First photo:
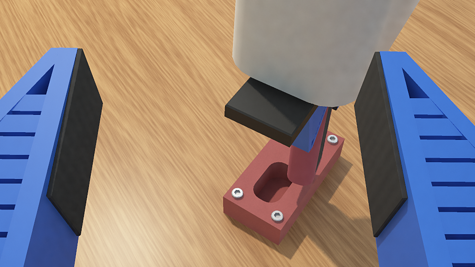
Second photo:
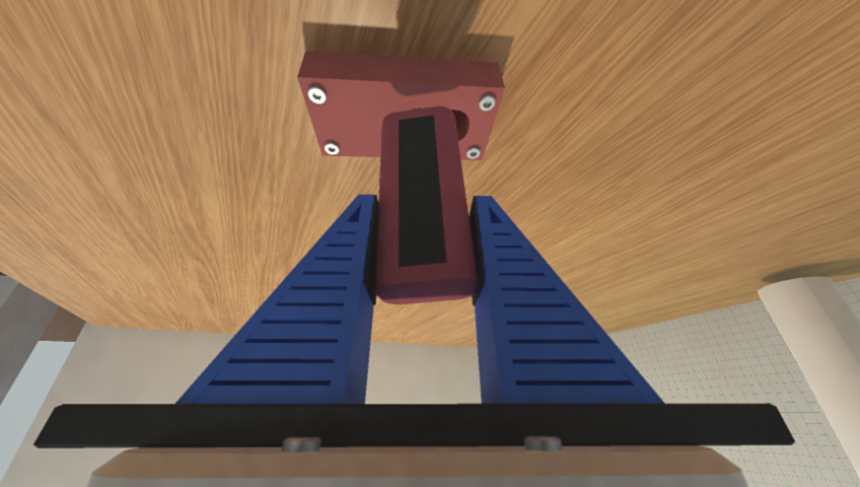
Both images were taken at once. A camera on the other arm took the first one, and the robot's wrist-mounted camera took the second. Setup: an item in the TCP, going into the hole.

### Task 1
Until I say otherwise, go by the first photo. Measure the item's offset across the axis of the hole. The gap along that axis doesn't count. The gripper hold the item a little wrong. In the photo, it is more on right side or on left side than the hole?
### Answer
Right side

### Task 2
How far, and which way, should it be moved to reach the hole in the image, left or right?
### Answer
14.3 mm left

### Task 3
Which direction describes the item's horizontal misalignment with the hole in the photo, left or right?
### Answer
Right

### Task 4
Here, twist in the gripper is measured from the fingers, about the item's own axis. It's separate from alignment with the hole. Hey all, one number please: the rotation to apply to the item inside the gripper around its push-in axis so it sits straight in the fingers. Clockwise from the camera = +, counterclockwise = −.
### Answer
8°

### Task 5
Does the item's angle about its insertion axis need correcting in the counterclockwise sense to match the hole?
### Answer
No.

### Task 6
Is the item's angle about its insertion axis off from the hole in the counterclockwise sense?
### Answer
Yes.

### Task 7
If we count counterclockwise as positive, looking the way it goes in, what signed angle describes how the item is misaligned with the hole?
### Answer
11°
